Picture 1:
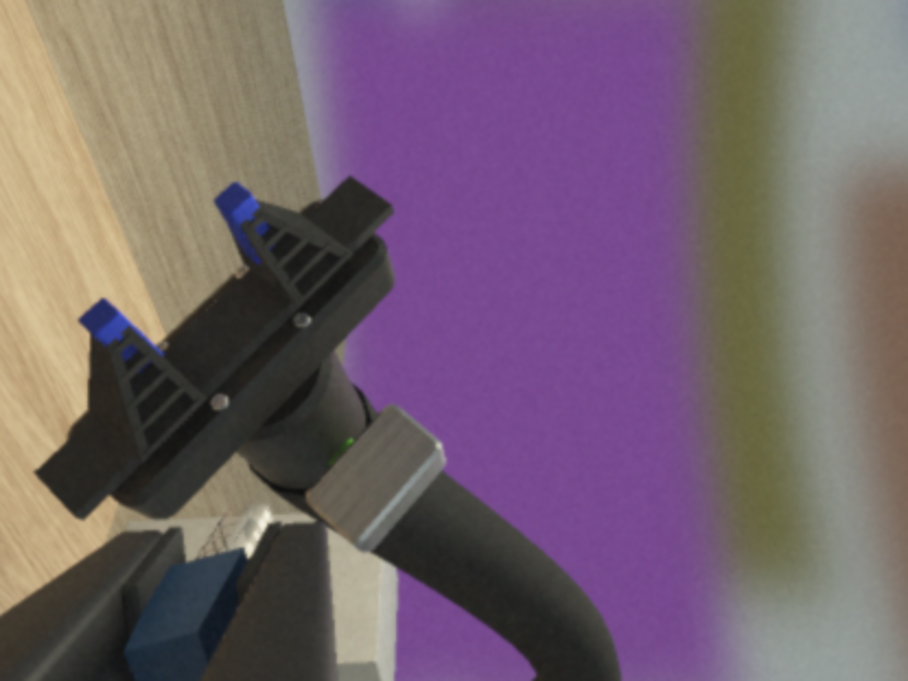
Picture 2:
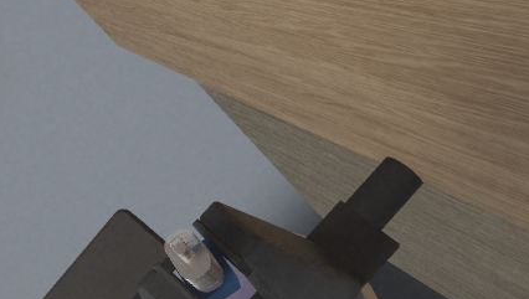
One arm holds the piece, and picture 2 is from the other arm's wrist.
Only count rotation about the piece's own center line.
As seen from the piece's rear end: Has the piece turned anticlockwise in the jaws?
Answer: yes
